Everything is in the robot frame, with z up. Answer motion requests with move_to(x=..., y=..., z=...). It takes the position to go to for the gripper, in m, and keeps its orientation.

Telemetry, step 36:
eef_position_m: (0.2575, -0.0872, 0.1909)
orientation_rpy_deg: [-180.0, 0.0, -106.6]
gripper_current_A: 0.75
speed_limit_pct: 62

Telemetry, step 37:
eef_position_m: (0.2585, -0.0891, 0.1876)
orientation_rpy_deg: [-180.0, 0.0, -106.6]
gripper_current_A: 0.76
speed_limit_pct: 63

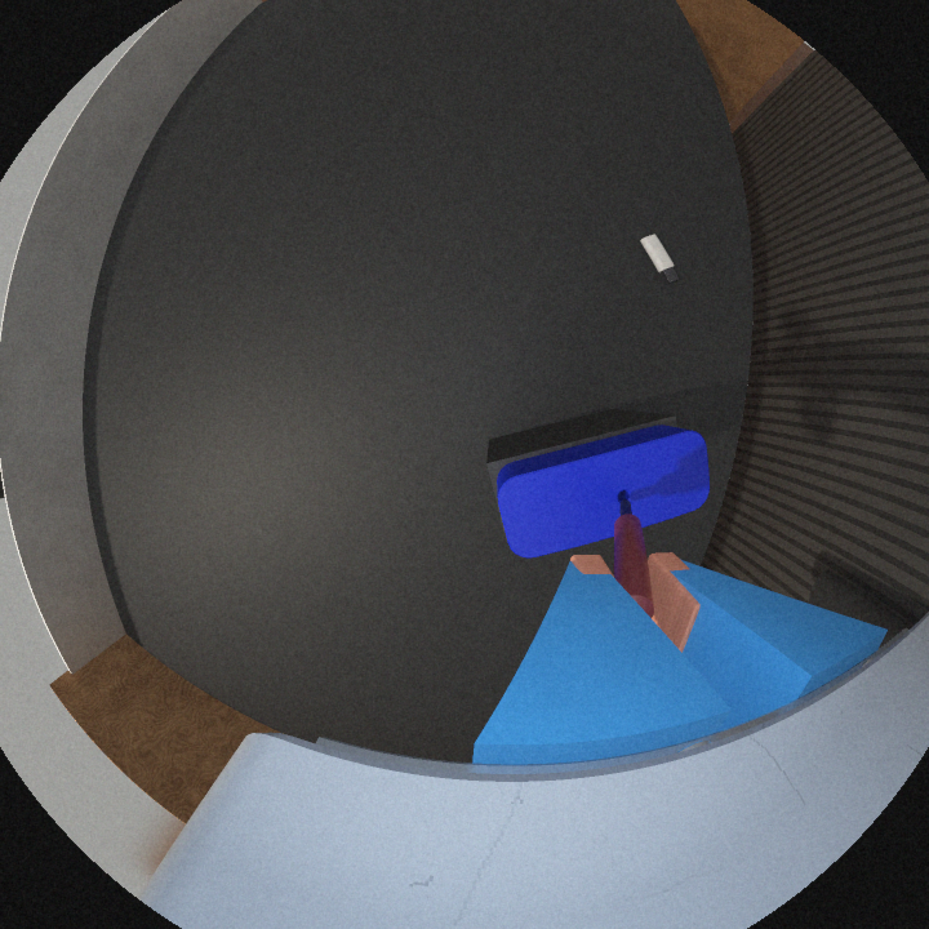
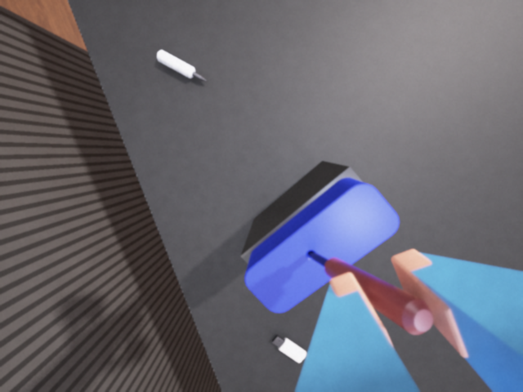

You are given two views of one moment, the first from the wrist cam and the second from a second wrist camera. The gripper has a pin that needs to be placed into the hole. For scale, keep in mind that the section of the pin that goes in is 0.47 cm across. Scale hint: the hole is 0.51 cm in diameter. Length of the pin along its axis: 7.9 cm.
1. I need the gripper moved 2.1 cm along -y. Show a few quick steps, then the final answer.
Now at (0.2585, -0.0891, 0.1876)
Move by (0.0000, -0.0210, 0.0000)
x: 0.2585 + 0.0000 = 0.2585
y: -0.0891 - 0.0210 = -0.1101
z: 0.1876 + 0.0000 = 0.1876
Answer: move_to(x=0.2585, y=-0.1101, z=0.1876)

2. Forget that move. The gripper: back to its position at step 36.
move_to(x=0.2575, y=-0.0872, z=0.1909)
